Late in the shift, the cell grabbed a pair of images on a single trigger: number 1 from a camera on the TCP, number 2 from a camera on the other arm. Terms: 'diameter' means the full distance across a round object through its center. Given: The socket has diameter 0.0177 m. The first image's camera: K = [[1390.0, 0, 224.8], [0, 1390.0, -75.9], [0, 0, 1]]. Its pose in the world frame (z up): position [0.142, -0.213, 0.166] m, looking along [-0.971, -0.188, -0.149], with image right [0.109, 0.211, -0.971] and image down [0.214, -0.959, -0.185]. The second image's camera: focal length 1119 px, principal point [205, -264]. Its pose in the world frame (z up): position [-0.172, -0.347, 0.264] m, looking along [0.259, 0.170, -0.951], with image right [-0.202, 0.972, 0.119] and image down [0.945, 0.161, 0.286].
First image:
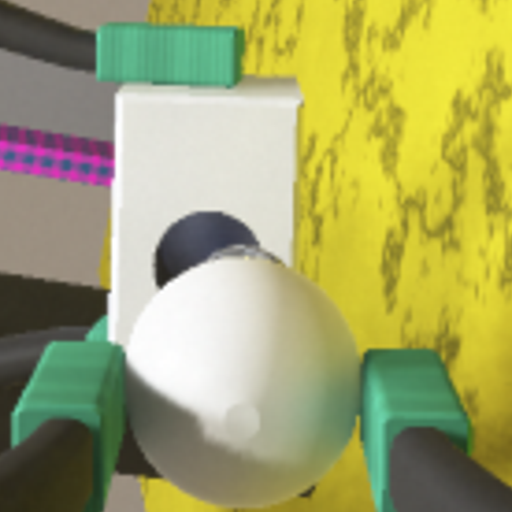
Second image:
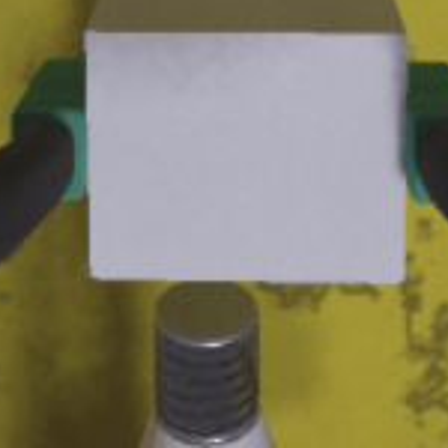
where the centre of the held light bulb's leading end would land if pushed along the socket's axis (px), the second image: [205, 201]
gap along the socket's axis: 17 mm
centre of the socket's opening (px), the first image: [208, 266]
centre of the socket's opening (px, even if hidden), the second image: [208, 222]
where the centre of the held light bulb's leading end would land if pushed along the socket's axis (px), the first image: [244, 271]
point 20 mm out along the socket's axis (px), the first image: [204, 300]
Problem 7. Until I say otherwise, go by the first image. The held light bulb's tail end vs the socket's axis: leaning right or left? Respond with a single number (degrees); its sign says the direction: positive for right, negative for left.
0
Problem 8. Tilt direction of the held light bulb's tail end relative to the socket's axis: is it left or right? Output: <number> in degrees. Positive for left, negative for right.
0
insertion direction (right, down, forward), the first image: [0.02, 0.00, 1.00]
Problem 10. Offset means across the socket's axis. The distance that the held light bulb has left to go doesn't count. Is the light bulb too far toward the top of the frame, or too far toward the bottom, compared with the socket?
Too far toward the bottom
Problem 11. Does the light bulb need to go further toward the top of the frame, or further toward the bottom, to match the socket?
Further toward the top
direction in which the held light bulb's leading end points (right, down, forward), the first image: [0.02, 0.00, 1.00]
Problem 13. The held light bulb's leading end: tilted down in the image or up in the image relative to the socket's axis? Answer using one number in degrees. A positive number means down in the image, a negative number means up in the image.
0
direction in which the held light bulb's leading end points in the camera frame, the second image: [-0.01, -0.99, -0.12]
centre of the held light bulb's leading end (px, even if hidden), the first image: [244, 301]
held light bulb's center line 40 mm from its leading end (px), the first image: [242, 392]
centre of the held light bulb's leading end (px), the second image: [206, 306]
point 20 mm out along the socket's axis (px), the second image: [209, 346]
